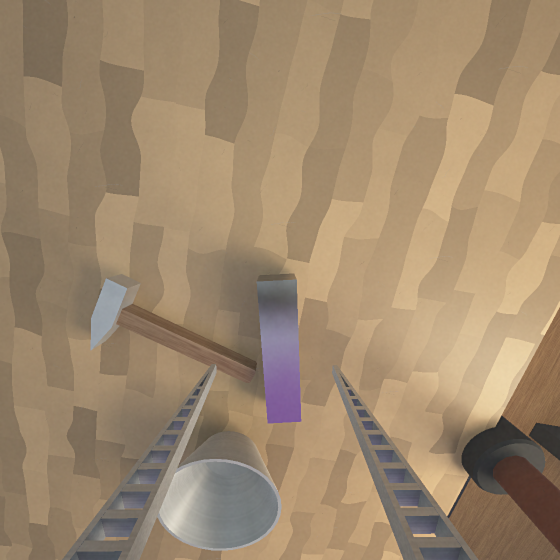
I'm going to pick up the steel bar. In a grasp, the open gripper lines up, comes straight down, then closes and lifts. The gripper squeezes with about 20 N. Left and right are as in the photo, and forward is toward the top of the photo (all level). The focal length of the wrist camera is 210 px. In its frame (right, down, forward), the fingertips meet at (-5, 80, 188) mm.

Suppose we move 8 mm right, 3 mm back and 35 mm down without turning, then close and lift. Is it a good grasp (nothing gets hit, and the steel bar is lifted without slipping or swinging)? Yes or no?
Yes

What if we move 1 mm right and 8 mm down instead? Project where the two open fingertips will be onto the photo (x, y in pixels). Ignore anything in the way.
(219, 362) and (331, 363)

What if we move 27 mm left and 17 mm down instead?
(193, 357) and (300, 358)

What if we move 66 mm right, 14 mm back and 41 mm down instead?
(287, 355) and (381, 355)
